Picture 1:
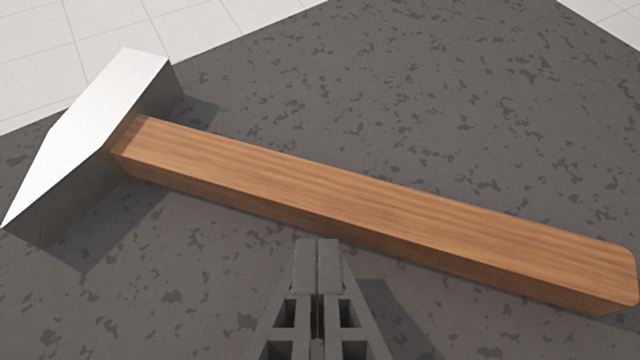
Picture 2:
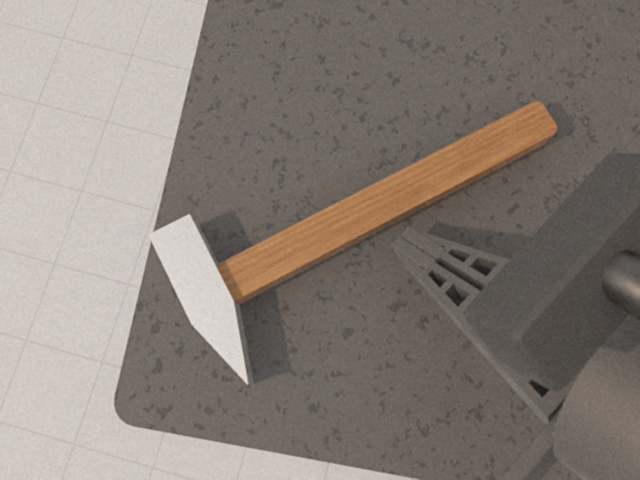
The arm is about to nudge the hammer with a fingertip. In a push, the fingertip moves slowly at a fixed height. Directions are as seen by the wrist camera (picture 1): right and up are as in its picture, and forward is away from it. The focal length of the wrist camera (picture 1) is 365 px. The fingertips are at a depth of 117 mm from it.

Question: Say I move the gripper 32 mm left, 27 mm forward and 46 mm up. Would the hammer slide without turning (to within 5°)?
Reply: No
